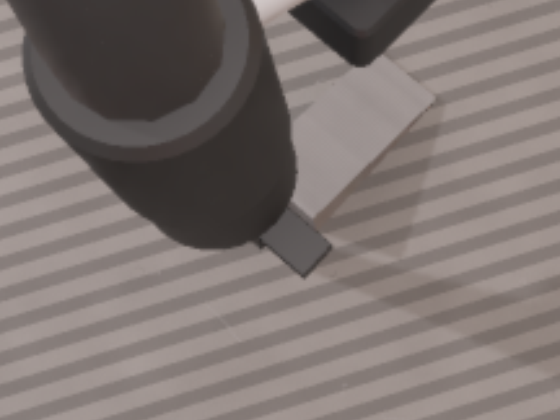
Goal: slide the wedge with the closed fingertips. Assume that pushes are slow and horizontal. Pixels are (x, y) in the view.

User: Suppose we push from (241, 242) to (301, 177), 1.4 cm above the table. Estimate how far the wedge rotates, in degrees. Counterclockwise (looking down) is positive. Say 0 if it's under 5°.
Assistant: 0
